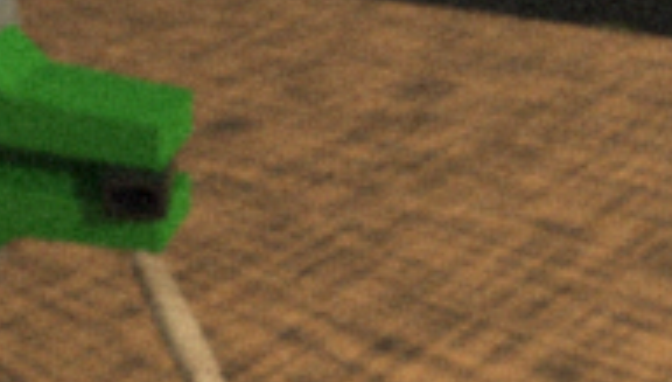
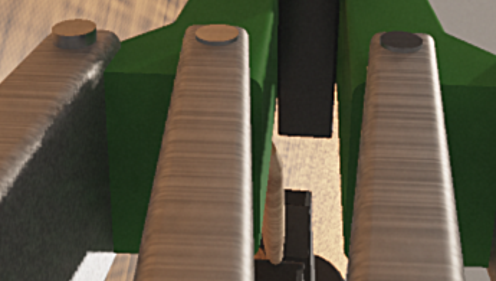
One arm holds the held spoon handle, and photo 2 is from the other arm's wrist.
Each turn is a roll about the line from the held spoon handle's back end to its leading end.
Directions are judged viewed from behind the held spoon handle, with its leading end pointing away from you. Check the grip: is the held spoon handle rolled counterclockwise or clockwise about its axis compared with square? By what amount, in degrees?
clockwise, 32 degrees
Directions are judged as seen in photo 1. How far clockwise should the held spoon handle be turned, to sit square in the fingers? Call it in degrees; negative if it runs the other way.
-32
